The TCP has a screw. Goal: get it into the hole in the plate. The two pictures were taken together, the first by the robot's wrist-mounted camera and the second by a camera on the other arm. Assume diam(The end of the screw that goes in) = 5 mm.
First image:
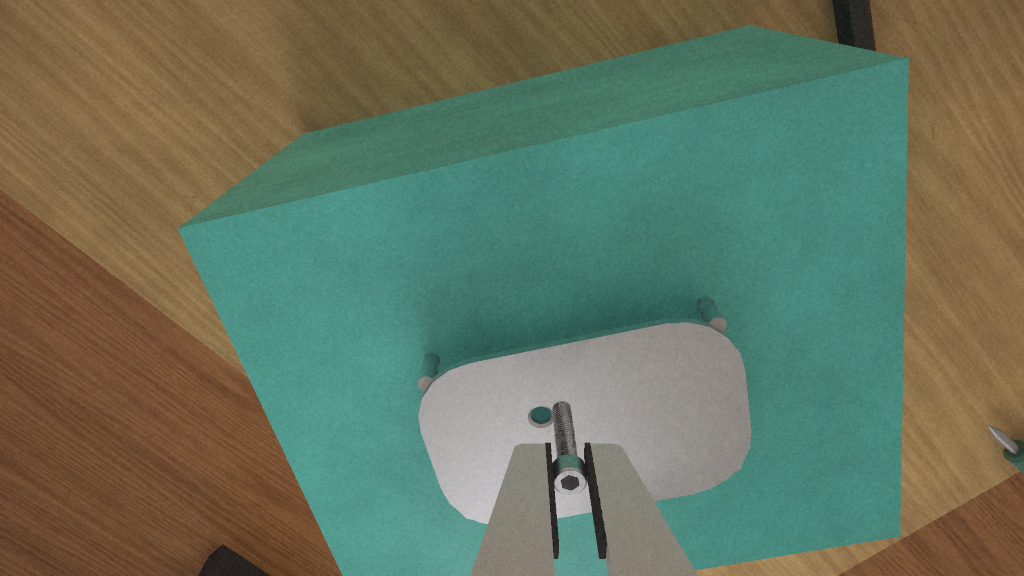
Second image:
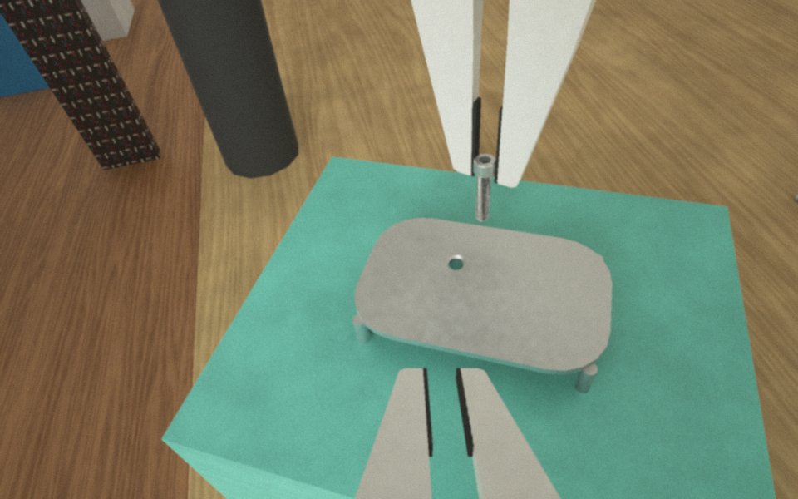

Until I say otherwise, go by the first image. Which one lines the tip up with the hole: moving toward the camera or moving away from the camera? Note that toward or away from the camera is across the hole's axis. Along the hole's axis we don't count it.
Away
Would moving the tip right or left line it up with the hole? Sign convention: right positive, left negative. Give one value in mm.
-5.7
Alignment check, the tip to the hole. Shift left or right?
Left
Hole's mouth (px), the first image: [541, 417]
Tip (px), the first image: [561, 408]
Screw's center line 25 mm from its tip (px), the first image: [569, 474]
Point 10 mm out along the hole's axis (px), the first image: [542, 439]
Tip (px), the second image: [482, 217]
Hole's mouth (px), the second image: [456, 262]
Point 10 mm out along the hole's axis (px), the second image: [456, 245]
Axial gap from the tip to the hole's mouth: 14.9 mm
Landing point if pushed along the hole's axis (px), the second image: [480, 243]
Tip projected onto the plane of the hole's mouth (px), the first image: [557, 376]
